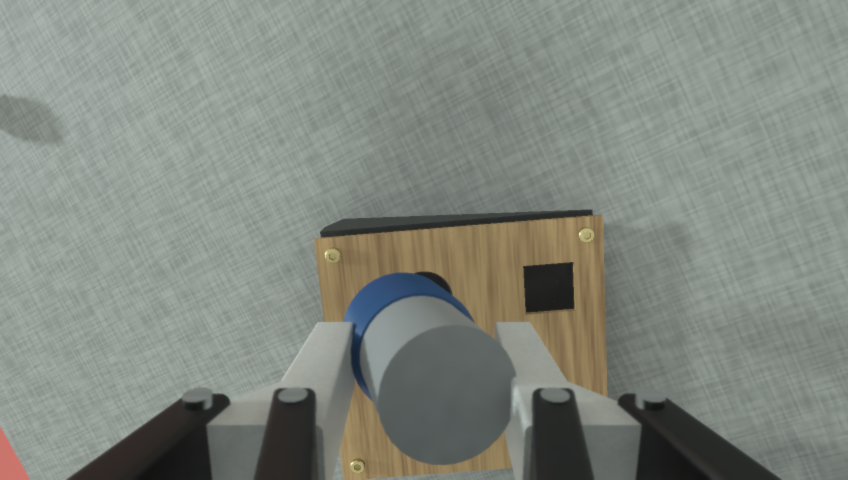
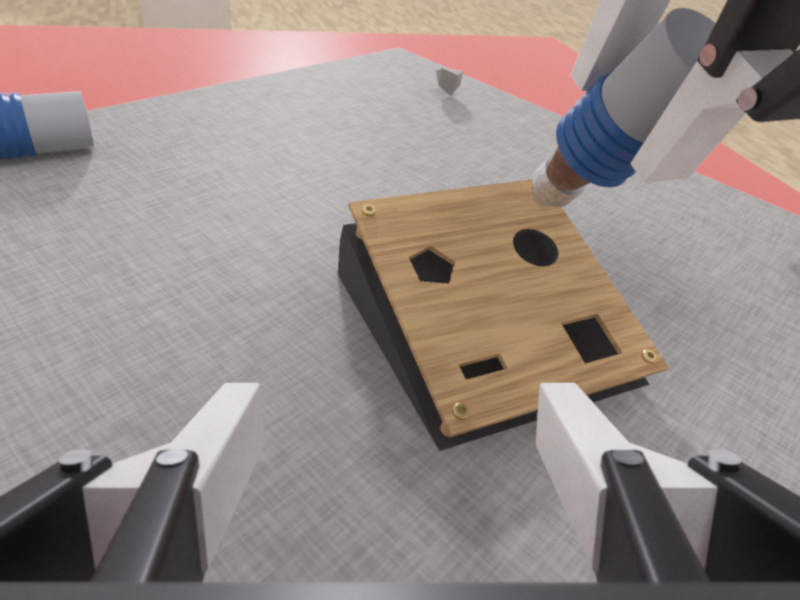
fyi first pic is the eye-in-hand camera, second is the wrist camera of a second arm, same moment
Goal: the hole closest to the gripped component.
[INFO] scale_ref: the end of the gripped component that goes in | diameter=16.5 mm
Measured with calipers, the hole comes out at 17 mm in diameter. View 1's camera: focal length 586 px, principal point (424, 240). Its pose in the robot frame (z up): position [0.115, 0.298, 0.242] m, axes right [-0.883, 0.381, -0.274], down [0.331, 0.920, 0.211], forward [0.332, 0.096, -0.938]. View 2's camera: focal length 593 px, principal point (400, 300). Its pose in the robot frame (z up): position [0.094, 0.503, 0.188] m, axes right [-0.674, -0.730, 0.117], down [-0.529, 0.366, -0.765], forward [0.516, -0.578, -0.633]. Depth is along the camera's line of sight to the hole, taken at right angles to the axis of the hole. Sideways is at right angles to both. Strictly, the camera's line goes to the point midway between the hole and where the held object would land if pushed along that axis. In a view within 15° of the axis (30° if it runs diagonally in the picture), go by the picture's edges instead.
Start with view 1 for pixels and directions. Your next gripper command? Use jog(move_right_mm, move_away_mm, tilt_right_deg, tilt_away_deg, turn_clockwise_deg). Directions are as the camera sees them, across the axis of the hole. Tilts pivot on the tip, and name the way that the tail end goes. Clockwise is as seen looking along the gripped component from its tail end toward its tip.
jog(13.1, 0.8, -13, 6, 0)
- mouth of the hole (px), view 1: (424, 298)
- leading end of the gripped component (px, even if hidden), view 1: (381, 303)
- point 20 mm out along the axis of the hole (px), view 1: (424, 319)
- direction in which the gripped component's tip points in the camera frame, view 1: [-0.23, -0.11, 0.97]
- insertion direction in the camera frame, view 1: [0.00, -0.20, 0.98]
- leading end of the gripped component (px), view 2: (540, 197)
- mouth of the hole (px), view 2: (535, 247)
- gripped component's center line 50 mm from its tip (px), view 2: (637, 108)
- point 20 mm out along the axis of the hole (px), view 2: (559, 209)
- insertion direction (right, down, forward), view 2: [-0.23, 0.57, 0.79]
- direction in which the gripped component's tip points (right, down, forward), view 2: [-0.36, 0.37, 0.86]
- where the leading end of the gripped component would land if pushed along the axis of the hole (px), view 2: (527, 220)
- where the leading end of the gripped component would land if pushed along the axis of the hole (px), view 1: (384, 291)
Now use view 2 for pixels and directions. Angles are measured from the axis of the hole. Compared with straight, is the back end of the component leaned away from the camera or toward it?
Toward the camera
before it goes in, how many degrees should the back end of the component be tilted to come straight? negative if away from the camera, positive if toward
-6°
